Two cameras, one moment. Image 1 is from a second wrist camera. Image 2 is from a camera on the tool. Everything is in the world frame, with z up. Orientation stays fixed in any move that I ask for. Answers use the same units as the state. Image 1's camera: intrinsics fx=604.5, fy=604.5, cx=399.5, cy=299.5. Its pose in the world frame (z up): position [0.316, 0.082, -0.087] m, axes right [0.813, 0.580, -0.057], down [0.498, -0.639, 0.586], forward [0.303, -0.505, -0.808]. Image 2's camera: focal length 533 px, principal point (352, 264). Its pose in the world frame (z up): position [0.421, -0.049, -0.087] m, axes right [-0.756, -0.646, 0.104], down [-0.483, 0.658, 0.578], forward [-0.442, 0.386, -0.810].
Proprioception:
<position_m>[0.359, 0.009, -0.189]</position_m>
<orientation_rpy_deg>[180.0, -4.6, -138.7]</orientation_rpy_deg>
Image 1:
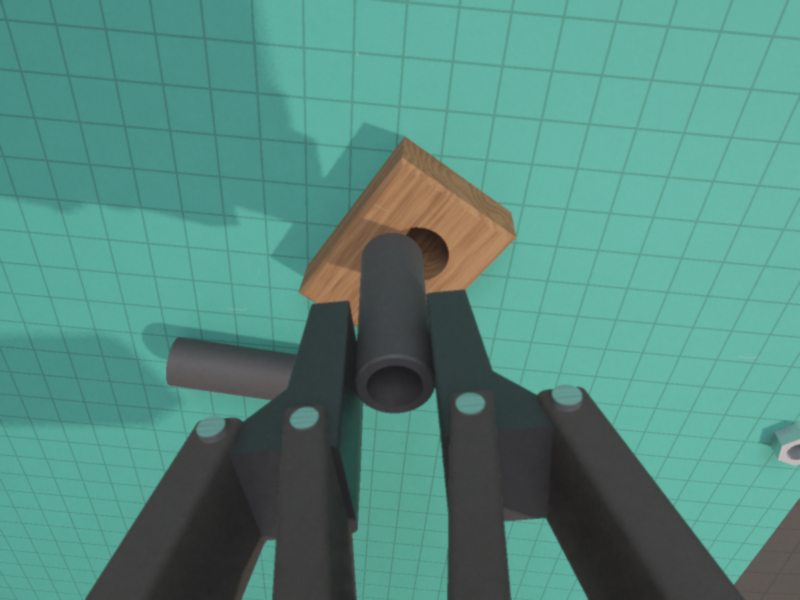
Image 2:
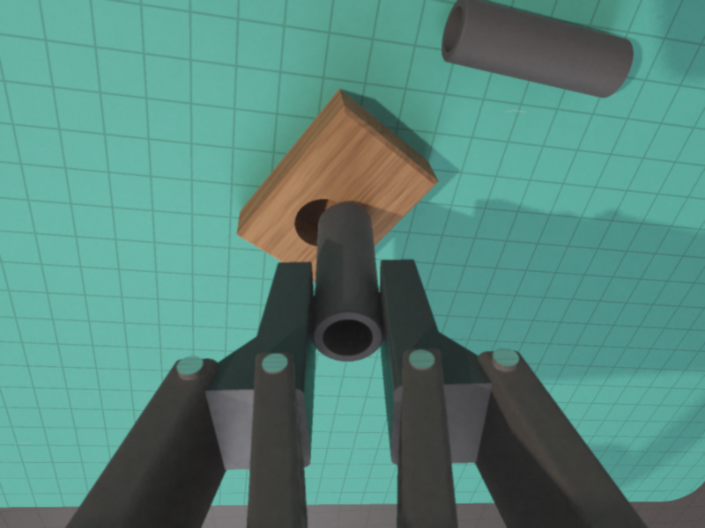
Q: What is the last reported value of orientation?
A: [180.0, -4.6, -138.7]
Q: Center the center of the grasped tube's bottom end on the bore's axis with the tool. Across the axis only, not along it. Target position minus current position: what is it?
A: [0.005, 0.004, 0.000]
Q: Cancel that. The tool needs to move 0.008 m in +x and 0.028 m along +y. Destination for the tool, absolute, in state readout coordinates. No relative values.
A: [0.367, 0.037, -0.189]
